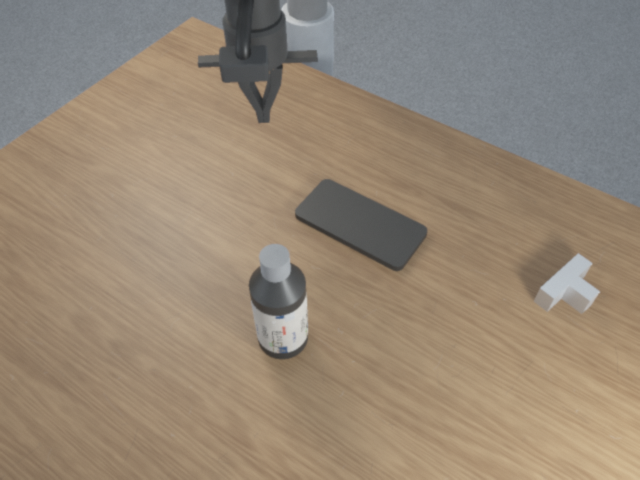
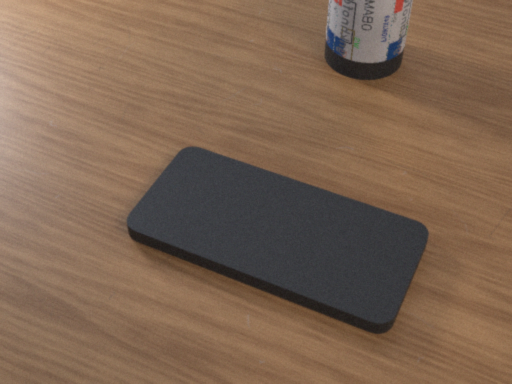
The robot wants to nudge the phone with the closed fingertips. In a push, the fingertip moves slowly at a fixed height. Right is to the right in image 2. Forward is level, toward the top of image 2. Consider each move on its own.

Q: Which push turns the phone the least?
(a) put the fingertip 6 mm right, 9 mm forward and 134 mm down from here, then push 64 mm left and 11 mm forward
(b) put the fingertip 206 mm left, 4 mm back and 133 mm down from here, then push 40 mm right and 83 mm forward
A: (a)

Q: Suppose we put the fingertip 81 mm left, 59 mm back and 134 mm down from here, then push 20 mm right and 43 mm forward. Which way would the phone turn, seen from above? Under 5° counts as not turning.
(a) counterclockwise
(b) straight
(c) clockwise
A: a

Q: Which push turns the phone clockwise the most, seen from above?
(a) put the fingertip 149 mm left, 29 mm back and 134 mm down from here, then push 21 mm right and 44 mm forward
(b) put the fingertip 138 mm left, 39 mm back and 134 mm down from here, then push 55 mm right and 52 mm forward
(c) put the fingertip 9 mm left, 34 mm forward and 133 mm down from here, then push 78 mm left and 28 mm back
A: (c)

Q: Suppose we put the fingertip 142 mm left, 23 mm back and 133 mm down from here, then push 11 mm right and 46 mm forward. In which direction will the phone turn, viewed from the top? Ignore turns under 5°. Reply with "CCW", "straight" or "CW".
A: CW

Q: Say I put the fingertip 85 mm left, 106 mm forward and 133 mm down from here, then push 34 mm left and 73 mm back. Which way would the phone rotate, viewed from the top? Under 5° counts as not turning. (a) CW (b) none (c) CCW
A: b

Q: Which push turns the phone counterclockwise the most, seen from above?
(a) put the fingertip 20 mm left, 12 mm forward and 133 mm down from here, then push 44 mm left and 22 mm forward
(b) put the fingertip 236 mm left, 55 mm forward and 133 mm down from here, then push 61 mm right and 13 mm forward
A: (a)
